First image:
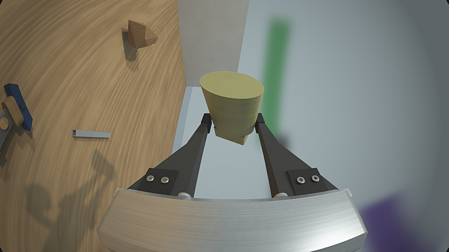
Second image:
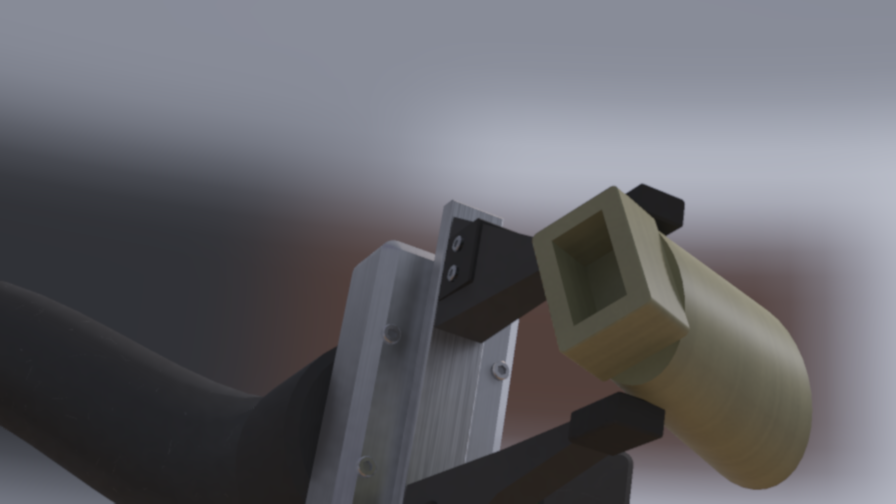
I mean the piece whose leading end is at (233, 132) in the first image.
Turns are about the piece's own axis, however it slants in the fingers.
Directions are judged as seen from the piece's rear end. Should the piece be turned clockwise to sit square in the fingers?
No
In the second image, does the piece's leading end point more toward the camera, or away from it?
Toward
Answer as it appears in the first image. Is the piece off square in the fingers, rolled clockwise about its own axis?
Yes
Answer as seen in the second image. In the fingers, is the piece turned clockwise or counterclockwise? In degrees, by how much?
Counterclockwise, 23°
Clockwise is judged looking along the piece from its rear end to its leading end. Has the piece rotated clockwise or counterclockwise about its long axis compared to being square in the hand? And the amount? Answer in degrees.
Clockwise, 23°
